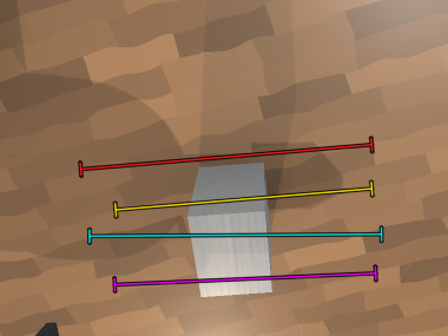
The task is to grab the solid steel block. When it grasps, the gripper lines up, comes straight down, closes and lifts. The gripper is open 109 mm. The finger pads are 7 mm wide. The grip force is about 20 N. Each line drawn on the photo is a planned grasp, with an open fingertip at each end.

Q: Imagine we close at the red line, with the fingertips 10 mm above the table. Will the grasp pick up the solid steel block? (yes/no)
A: no
